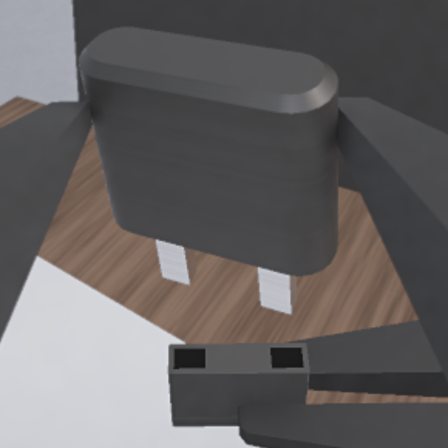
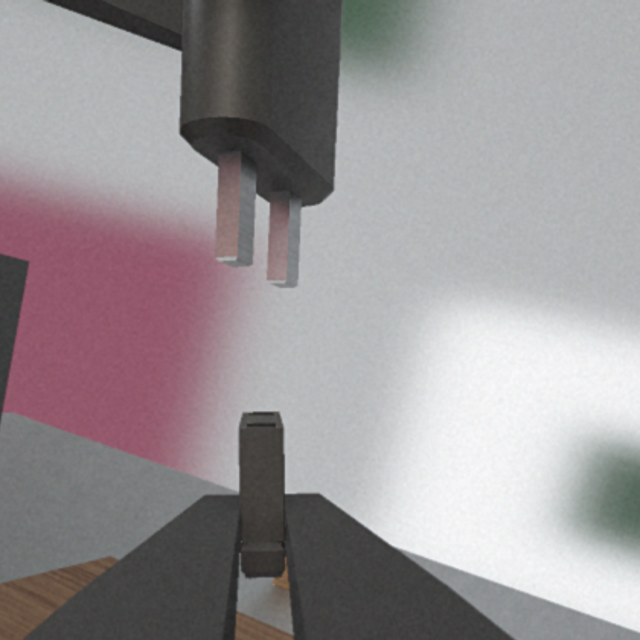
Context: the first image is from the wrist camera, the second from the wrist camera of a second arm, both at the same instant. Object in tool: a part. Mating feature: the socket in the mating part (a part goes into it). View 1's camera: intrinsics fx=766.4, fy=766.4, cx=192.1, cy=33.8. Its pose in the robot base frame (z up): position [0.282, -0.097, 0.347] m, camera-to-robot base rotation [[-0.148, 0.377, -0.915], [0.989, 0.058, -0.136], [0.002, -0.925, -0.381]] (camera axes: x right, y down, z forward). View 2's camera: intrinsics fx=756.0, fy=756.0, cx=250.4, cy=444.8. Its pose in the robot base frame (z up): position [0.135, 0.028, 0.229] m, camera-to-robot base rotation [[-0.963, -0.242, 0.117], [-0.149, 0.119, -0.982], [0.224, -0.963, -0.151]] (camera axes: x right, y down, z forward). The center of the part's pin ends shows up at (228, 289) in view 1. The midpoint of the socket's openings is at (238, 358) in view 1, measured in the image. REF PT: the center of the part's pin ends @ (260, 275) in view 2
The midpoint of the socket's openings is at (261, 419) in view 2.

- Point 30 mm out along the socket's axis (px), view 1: (239, 275)
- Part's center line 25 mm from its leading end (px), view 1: (218, 202)
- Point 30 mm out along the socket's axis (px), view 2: (258, 247)
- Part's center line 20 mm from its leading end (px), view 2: (264, 161)
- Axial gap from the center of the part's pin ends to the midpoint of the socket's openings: 25.4 mm
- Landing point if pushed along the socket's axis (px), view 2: (262, 417)
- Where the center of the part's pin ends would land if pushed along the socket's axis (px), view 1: (228, 357)
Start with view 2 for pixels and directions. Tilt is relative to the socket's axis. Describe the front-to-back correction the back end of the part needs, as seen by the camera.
Leaning toward the camera
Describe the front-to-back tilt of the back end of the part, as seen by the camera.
Leaning away from the camera
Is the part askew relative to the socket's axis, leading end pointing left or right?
Left
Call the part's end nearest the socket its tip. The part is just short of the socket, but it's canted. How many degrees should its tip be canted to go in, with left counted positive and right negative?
-3°
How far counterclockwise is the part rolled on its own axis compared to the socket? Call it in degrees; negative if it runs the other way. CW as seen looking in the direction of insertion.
-23
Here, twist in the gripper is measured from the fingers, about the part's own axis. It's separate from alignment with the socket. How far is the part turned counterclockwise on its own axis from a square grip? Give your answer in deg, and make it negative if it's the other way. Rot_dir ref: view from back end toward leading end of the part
-23
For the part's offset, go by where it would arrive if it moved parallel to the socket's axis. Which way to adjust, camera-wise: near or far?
Near.
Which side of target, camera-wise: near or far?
Far.
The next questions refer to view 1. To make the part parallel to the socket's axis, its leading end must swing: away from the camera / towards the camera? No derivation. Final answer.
Away
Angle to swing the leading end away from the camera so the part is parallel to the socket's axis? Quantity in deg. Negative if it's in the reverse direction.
3
